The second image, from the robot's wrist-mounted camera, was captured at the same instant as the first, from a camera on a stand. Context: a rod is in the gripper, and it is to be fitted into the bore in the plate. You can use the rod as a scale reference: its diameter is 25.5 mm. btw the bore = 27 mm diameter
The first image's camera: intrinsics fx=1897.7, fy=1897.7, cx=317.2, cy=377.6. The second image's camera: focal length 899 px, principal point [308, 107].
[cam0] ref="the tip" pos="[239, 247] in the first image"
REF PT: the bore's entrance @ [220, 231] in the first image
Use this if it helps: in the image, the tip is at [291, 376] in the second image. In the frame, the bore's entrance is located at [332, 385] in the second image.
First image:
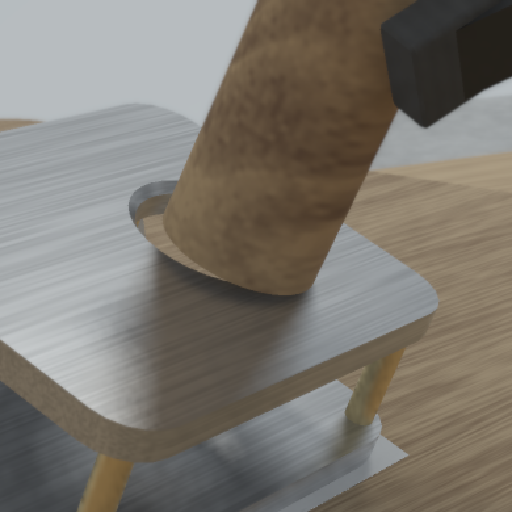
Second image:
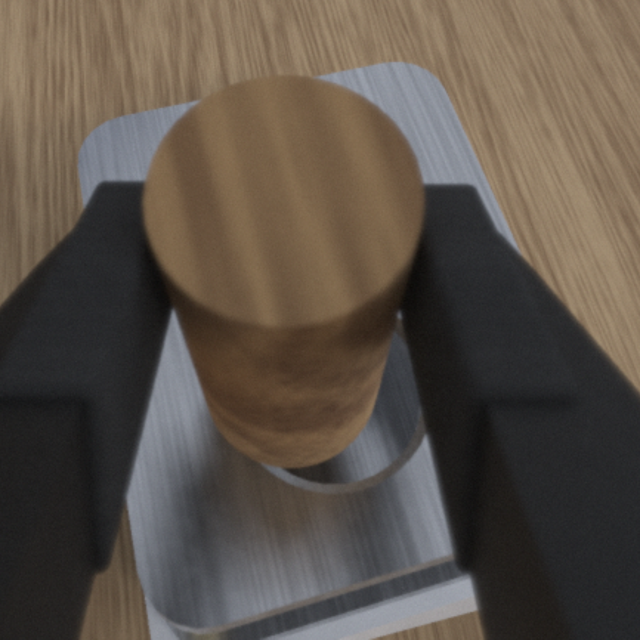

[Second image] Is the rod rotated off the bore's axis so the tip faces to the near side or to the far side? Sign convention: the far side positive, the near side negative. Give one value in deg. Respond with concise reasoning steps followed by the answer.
If it were straight, the rod would be seen about 20° from end-on
It's seen about 16° from end-on
Its rear end leans 20 - 16 = 4° to the near side, so its tip points to the far side
So: +4
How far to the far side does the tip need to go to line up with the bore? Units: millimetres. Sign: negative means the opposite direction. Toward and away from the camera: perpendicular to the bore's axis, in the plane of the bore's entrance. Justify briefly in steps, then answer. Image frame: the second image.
The second image: tip at [291, 376], bore at [332, 385]
The first image: tip at [239, 247], bore at [220, 231]
Let g be the gap along the axis, d the offset away from the second image's camera, and s the offset to the right in the second image
s ≈ -6.1 mm
In the second image it looks 0.5 mm out along the axis: 0.34 g + 0.94 d + 0.06 s = 0.5
In the first image it looks -1.2 mm out along the axis: 0.89 g - 0.3 d + 0.34 s = -1.2
Solving: g = 1.2 mm, d = 0.5 mm
So: -0.5
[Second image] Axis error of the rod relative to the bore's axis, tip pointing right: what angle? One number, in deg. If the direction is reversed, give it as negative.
+1
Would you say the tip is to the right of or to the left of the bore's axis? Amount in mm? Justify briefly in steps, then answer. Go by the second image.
Tip at [291, 376], bore at [332, 385]
Gap along the axis ≈ 1.1 mm
Pushed straight in, it lands at [291, 378]
Its miss has a component of 41.4 px left
Scale that way ≈ 6.79 px/mm
Offset = 41.4 / 6.79 = 6.1 mm
So: left, 6.1 mm
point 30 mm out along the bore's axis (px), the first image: [283, 63]
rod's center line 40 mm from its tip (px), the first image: [345, 20]
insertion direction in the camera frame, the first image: [-0.34, 0.80, 0.50]
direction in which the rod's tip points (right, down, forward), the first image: [-0.40, 0.79, 0.46]
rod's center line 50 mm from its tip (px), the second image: [285, 232]
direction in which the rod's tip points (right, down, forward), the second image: [-0.01, 0.54, 0.84]
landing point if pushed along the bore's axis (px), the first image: [237, 253]
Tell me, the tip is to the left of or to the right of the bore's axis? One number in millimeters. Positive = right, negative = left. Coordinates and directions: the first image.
+3.7
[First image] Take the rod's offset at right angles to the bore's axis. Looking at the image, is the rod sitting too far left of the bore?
No
